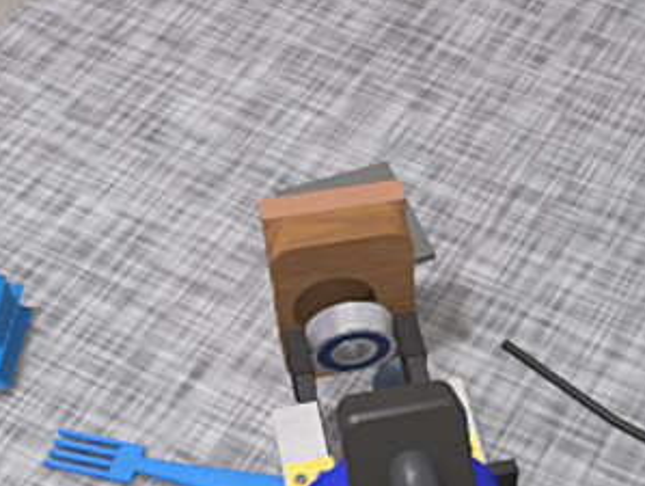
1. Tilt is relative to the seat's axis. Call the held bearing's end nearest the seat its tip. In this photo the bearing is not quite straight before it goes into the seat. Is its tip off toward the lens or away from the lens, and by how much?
Toward the lens, 9°
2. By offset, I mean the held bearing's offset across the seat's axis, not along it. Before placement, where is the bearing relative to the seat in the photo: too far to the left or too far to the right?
It's too far to the right.
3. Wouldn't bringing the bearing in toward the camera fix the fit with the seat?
No
